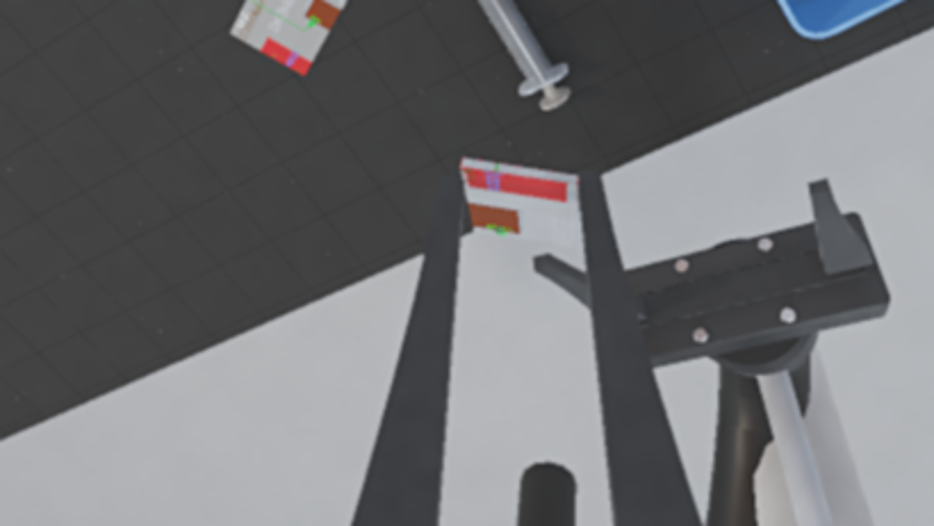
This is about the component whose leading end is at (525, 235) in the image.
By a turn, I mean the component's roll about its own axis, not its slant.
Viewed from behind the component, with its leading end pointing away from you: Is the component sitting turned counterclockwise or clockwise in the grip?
Clockwise

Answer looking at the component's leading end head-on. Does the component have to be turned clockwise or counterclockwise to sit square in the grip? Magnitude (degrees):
Clockwise, 12°

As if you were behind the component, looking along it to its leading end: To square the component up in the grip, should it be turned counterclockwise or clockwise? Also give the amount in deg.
Counterclockwise, 12°

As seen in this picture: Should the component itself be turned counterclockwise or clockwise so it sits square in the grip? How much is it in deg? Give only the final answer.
Counterclockwise, 12°
